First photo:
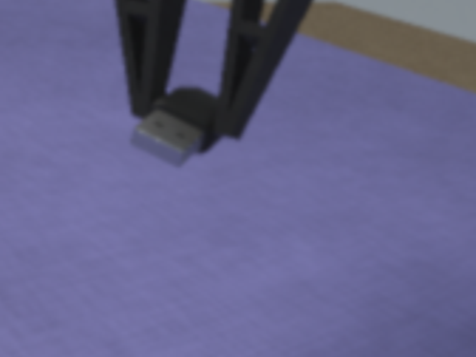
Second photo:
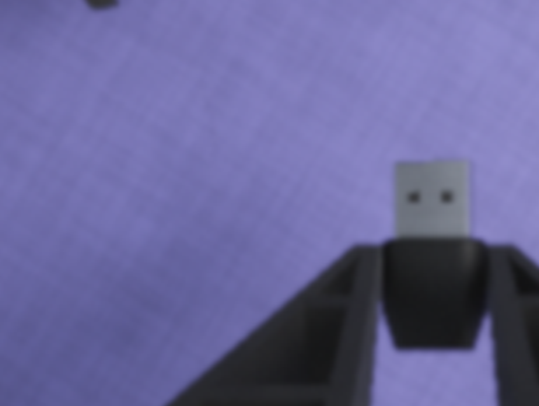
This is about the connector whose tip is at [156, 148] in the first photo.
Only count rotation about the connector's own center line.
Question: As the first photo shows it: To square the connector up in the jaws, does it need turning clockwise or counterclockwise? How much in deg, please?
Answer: 16.2° counterclockwise

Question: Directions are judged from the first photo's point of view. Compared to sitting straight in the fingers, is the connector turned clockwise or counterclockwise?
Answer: Clockwise
